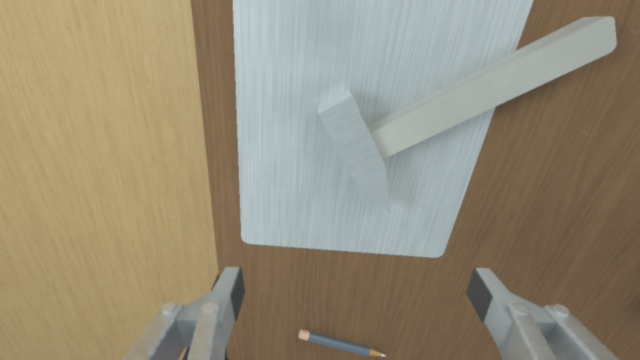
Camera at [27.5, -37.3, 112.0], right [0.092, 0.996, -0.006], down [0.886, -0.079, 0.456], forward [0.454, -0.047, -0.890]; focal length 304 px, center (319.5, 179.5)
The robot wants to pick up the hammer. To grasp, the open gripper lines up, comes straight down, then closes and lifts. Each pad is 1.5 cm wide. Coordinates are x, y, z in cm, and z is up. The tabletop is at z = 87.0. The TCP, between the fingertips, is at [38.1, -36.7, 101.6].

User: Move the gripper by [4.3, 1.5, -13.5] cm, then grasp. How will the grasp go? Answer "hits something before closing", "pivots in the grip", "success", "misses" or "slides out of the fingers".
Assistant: pivots in the grip
